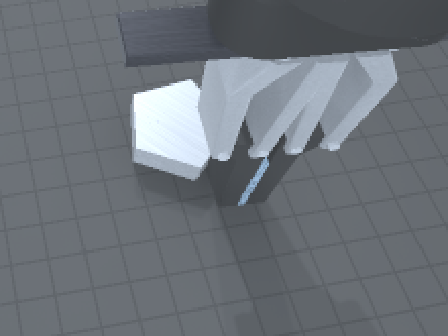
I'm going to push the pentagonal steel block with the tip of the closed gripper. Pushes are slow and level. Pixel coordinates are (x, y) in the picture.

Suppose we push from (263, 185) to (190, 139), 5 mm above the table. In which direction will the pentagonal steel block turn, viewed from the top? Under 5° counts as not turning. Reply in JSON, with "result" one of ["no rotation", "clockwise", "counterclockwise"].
{"result": "no rotation"}
